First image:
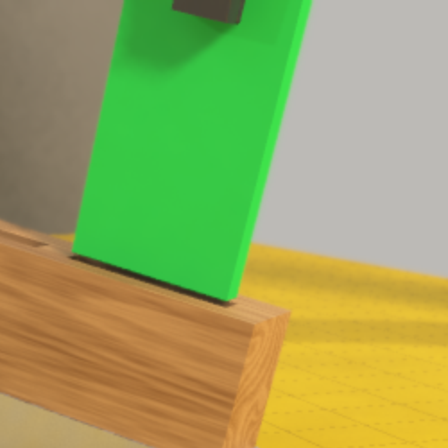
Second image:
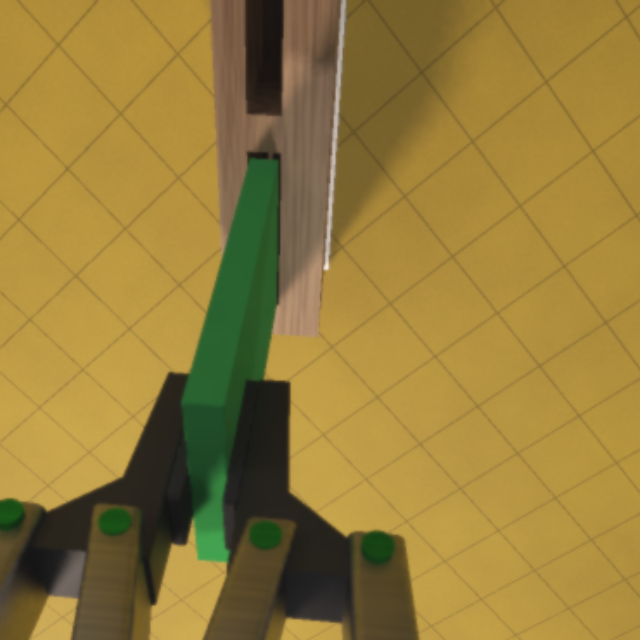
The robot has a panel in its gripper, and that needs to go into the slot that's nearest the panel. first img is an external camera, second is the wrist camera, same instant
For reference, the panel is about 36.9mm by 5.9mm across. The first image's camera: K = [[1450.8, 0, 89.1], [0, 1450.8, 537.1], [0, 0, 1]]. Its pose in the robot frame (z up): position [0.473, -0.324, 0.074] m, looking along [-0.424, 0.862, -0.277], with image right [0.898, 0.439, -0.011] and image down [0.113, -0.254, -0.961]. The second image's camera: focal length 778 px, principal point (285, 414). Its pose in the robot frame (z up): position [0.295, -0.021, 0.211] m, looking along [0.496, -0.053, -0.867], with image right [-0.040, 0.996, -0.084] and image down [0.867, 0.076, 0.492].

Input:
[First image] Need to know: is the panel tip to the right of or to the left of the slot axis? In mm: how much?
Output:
0.2 mm right
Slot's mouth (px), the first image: (150, 280)
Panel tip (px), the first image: (153, 275)
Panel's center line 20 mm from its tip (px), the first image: (174, 181)
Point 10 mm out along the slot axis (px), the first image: (161, 234)
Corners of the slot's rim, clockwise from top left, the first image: (65, 257), (80, 254), (238, 304), (225, 308)
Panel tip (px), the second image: (264, 237)
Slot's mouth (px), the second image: (264, 233)
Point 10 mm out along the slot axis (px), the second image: (258, 258)
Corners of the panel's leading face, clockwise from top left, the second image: (250, 157), (278, 159), (276, 306), (252, 304)
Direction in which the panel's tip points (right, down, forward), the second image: [0.10, -0.69, 0.72]
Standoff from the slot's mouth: 1.2 mm
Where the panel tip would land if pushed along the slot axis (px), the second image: (265, 234)
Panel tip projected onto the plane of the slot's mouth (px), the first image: (151, 280)
